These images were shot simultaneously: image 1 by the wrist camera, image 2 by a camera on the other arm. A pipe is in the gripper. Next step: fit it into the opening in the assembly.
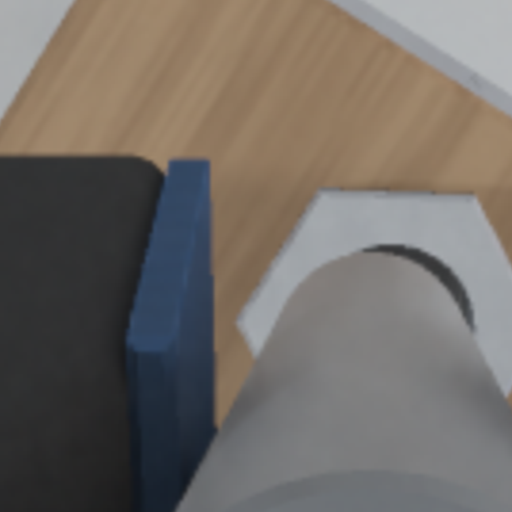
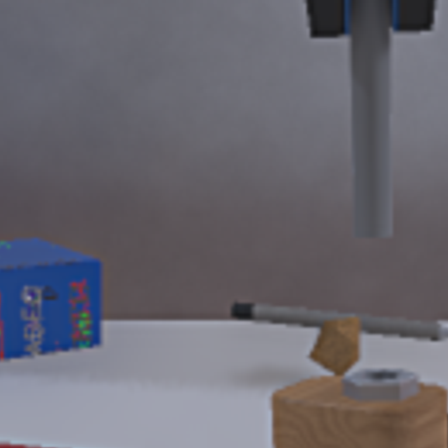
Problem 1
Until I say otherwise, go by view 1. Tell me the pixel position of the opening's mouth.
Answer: [391, 328]
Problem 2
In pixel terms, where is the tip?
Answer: [370, 348]
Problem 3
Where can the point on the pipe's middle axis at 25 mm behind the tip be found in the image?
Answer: [370, 396]
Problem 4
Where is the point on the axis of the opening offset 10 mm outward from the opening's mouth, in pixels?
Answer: [392, 339]
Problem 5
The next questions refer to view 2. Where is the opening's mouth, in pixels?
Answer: [380, 375]
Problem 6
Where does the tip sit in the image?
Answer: [373, 236]
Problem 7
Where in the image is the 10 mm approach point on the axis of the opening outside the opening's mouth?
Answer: [379, 338]
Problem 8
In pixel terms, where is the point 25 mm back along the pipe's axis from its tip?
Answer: [371, 131]
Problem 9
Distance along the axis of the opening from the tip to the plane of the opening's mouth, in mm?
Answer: 36 mm
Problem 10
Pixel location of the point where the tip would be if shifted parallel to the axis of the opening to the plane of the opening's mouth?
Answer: [375, 374]
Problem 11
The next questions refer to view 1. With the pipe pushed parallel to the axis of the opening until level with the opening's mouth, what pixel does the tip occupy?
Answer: [370, 304]
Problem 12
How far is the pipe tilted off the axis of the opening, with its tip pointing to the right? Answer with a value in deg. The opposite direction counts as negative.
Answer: 0
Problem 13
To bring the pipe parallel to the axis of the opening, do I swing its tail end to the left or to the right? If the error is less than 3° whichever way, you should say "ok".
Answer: ok
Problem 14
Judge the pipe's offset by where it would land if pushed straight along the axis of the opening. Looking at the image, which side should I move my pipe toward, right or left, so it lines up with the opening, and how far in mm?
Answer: Right, 1 mm
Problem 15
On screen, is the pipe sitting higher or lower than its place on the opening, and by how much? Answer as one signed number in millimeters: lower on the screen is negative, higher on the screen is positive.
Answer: +2 mm
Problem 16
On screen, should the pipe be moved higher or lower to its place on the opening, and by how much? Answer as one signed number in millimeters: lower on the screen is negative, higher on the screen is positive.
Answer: -2 mm
